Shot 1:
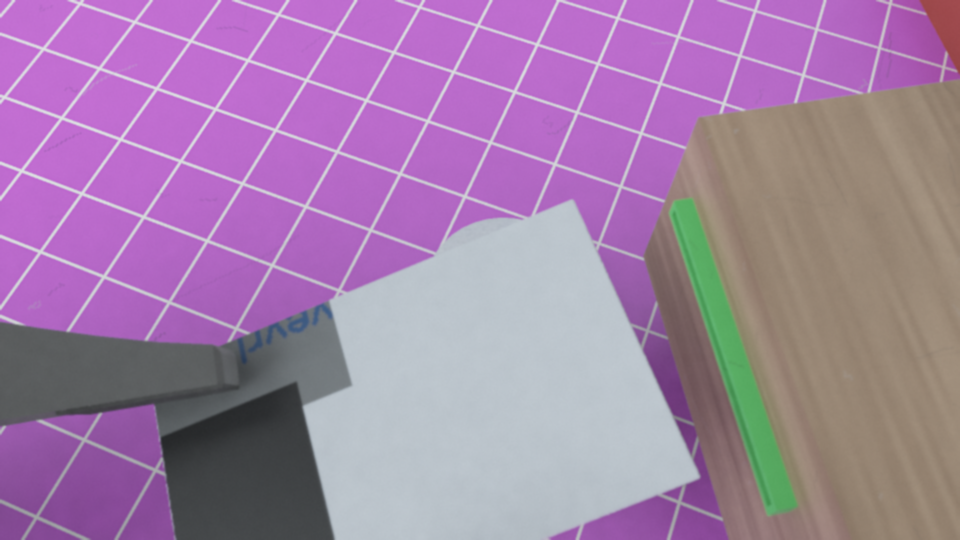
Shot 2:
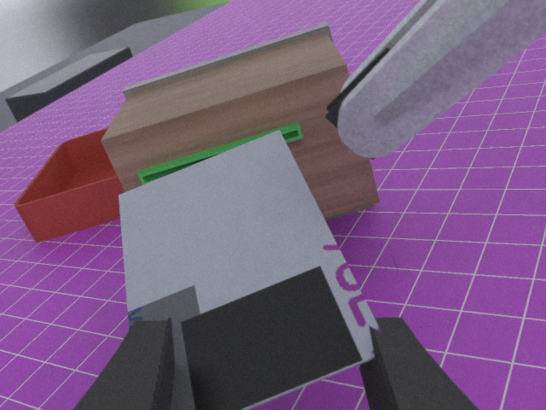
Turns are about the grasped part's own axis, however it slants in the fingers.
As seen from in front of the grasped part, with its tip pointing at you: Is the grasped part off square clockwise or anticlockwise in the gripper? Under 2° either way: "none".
clockwise
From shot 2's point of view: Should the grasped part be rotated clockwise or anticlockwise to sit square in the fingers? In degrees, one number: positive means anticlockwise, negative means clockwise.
-18
